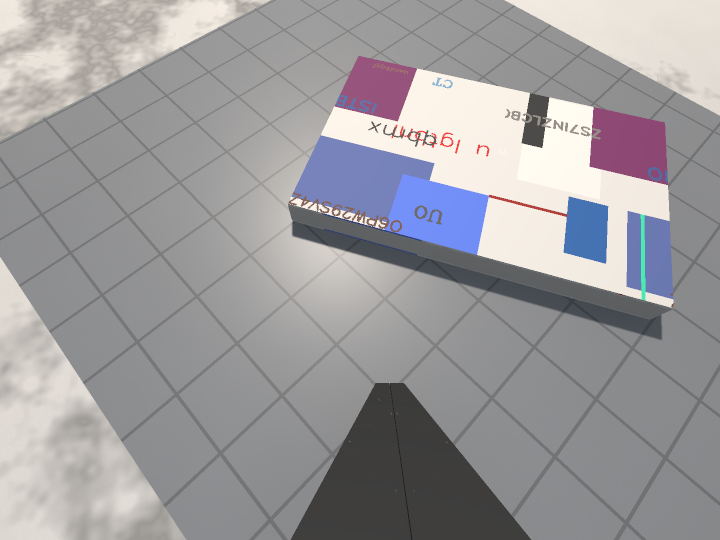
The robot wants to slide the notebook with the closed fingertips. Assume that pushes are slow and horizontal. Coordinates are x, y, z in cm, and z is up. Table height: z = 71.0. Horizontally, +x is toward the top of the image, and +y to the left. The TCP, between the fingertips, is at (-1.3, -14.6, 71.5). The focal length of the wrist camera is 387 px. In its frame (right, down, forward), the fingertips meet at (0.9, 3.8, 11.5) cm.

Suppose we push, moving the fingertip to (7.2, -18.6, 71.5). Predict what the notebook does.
It slides along with almost no turn.

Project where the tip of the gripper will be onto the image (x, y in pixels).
(481, 173)

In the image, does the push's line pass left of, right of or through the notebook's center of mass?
Through it

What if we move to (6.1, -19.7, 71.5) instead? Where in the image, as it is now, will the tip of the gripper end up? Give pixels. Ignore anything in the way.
(513, 196)

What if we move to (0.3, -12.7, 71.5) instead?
(324, 346)
